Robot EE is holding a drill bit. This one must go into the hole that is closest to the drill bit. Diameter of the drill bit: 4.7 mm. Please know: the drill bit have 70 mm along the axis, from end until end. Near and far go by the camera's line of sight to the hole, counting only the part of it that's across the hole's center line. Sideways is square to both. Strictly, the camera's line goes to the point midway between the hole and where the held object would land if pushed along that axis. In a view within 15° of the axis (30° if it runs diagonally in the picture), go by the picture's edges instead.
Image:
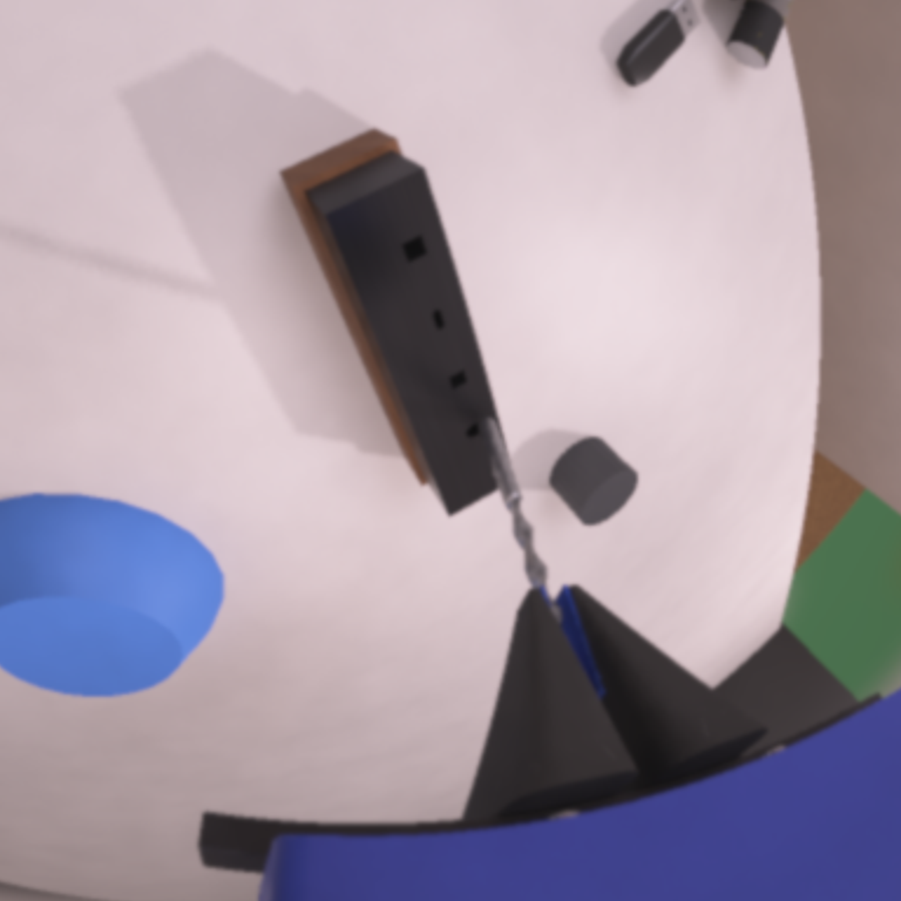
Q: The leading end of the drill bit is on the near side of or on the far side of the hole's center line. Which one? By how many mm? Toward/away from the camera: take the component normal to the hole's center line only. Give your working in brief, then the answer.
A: Leading end at [486, 423], hole at [474, 430]
Gap along the axis ≈ 2.2 mm
Pushed straight in, it lands at [482, 419]
Its miss has a component of 3.1 px to the near side
Scale that way ≈ 2.29 px/mm
Offset = 3.1 / 2.29 = 1.4 mm
Answer: 1.4 mm to the near side
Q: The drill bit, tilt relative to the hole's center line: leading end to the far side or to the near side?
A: Far side
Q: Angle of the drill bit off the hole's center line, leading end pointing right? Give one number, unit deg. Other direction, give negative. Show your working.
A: Leading end at [486, 423]
50 mm back along its center line: [533, 559]
If it were straight, that would be at [589, 547]
The difference has a component of 51.0 px left
At about 4.69 px/mm, that's 51.0 / 4.69 = 10.9 mm
Its rear end leans asin(10.9 / 50) = 13° that way, so its leading end points right
Answer: 13
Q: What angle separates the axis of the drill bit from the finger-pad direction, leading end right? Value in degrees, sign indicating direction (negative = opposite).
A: 0
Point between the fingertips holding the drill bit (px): [546, 596]
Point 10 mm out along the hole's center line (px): [491, 451]
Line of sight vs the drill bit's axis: 40°
